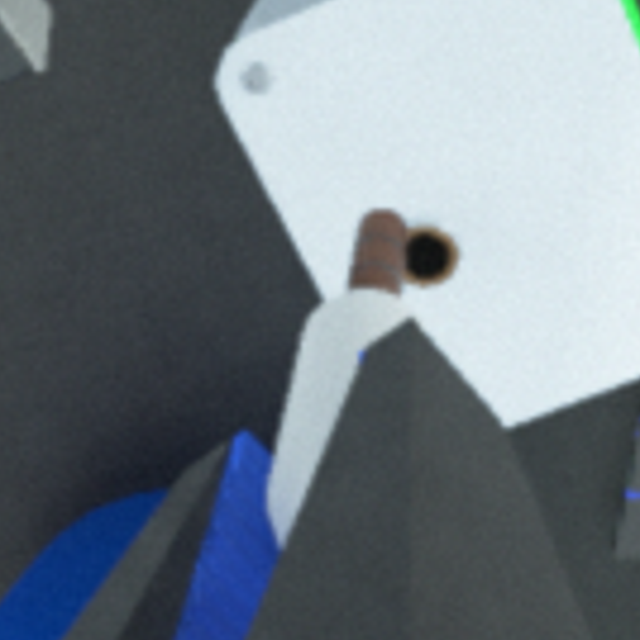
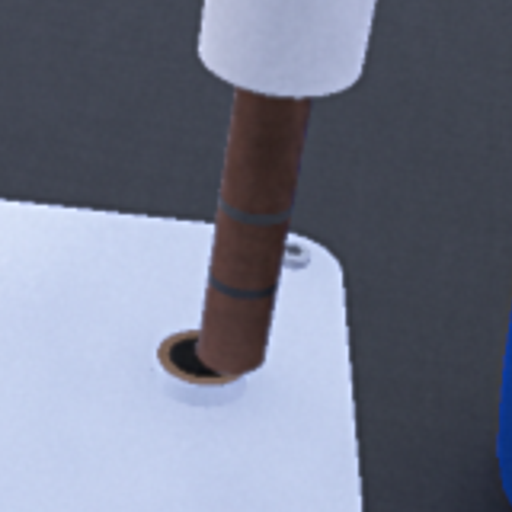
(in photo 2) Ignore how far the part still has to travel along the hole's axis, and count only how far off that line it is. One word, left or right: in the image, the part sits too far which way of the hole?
right
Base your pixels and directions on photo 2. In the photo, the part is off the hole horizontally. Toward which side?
The right side
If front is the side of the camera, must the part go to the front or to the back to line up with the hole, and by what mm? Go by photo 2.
To the back, 7.7 mm.
